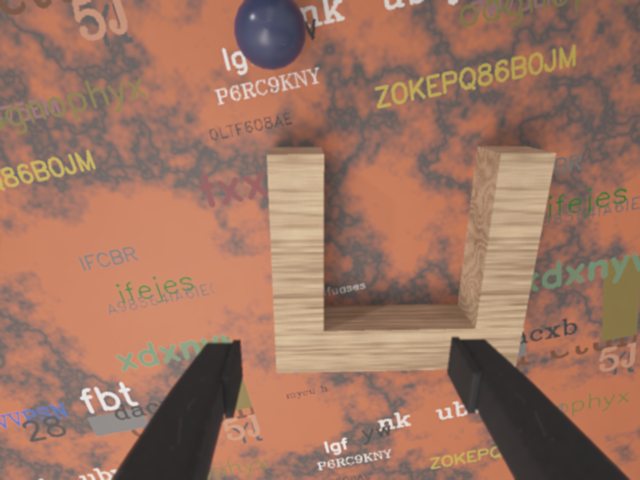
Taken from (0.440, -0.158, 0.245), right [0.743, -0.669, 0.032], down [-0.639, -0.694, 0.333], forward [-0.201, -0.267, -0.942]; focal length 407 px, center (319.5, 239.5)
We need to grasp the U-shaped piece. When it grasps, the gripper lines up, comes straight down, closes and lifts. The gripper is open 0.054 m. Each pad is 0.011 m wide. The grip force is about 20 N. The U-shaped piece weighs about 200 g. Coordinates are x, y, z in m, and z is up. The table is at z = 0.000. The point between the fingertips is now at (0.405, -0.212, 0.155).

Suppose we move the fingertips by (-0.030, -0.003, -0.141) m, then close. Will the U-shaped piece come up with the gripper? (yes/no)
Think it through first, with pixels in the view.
Open fingertips: (246, 247) and (335, 247)
Their height above the table: 0.014 m
Way in: clear.
The fingers overlap it by 0.017 m from their tips.
Width at the pads: 0.028 m
Once gripped, the pads press on it head-on.
Weight: about 200 g
Center of mass: (397, 282), 0.066 m horizontally from the middle of where it's gripped
The pads can hold that.
Answer: yes

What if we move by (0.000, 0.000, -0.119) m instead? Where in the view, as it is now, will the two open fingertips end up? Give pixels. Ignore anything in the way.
(275, 222) and (375, 222)

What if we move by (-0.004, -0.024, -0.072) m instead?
(299, 298) and (420, 297)
